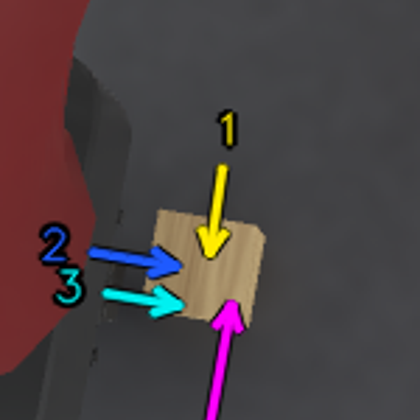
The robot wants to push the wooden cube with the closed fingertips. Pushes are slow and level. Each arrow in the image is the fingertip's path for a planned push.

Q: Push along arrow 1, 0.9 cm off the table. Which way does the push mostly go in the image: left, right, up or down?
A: down

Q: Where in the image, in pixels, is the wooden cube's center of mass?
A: (205, 269)

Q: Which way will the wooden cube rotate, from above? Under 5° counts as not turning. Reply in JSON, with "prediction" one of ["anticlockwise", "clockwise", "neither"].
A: {"prediction": "neither"}
